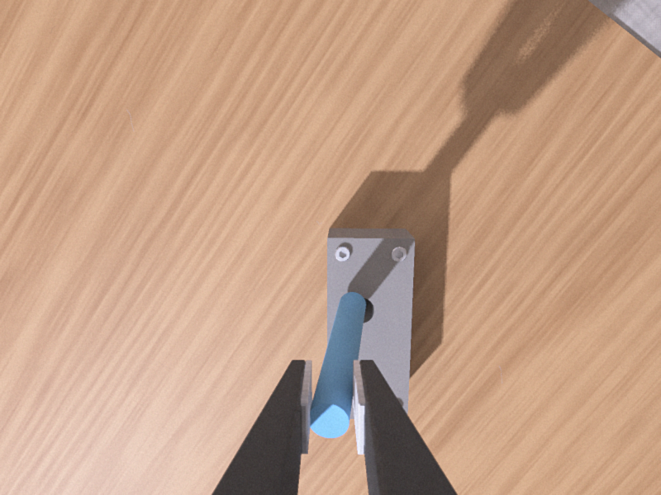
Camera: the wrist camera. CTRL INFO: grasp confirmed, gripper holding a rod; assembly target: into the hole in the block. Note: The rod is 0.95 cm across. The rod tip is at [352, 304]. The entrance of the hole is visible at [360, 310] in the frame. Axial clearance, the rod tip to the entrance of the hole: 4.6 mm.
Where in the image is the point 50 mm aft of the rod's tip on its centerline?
[334, 390]
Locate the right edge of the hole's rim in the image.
[374, 309]
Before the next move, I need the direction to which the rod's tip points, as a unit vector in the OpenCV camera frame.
[0.14, -0.31, 0.94]
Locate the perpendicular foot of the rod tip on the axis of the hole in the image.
[361, 314]
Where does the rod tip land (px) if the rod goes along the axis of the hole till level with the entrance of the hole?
[352, 300]
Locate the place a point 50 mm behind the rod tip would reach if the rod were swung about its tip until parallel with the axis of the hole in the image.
[357, 368]
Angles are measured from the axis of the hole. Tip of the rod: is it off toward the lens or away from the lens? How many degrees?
Toward the lens, 7°
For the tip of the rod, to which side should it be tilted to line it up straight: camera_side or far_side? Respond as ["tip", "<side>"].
["tip", "far_side"]
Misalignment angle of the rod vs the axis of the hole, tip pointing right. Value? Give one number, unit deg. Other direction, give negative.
7
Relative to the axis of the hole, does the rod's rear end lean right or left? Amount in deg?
left, 7 degrees
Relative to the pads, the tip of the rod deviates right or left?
right
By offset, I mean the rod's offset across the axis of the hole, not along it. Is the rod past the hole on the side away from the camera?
No
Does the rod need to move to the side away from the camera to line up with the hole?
Yes
